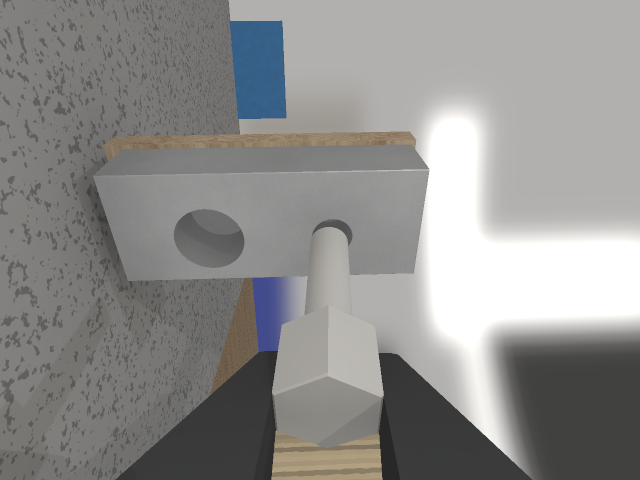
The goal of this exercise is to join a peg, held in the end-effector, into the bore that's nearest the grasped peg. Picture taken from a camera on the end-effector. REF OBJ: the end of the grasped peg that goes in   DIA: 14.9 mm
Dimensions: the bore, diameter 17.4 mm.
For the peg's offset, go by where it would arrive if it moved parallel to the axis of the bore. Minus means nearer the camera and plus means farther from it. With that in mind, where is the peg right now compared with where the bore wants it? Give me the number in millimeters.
-5.2 mm

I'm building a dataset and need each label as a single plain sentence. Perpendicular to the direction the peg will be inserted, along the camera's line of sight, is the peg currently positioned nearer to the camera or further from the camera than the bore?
It is positioned nearer to the camera.

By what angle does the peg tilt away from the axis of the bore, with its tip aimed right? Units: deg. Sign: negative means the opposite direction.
+4

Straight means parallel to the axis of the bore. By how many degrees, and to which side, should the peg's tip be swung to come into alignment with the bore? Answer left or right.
4 degrees, left
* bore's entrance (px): (332,236)
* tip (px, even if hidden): (329,240)
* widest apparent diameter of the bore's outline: 40 px
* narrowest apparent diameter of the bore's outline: 34 px
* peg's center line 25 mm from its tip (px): (328,279)
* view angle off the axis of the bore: 32°
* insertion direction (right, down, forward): [-0.04, -0.53, 0.85]
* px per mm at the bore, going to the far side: 2.0

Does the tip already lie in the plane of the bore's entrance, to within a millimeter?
no
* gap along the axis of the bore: 10.6 mm
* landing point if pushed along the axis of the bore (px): (327,226)
